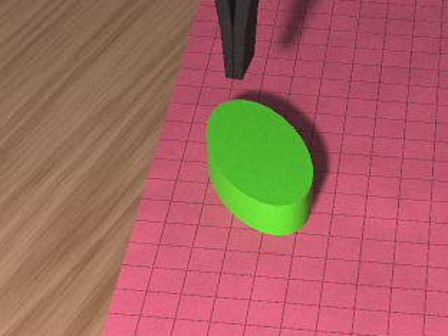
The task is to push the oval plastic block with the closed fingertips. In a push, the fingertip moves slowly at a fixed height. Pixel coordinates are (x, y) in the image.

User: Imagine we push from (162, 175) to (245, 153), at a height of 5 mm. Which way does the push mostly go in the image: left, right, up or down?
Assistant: right

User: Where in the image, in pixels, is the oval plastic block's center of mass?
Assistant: (258, 165)

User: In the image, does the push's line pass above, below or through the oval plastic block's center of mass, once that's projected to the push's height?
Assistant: Above it

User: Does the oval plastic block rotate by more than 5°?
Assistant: Yes.
